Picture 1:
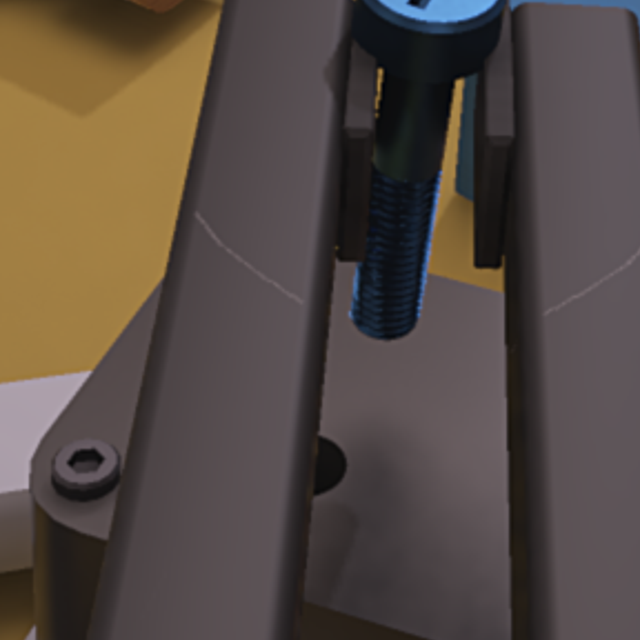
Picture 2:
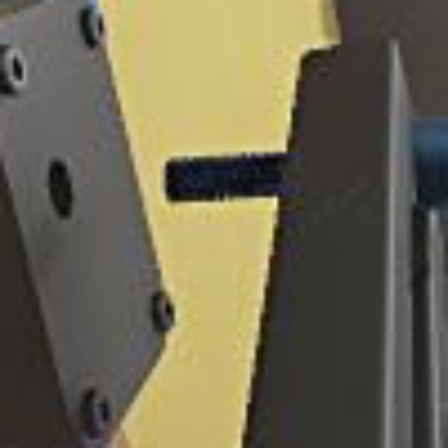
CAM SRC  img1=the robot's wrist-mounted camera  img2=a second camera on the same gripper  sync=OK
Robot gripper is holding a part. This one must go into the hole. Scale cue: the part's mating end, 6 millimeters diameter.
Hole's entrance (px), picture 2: (60, 188)

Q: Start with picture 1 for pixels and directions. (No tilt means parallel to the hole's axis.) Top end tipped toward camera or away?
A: toward

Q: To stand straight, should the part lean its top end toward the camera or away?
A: away
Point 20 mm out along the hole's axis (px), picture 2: (223, 159)
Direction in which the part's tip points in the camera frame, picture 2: [-0.99, 0.07, 0.13]
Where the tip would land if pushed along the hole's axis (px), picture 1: (378, 408)

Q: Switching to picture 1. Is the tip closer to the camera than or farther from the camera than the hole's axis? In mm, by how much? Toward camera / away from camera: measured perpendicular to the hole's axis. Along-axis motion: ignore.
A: 7 mm farther
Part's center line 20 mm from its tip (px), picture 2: (325, 171)
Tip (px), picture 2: (171, 180)
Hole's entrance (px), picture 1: (303, 464)

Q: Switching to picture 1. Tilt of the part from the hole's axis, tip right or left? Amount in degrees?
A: 3 deg left

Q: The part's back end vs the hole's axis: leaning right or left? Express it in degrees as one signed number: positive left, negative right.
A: -3
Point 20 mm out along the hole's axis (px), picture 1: (311, 280)
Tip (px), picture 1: (384, 316)
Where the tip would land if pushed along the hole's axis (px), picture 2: (90, 195)
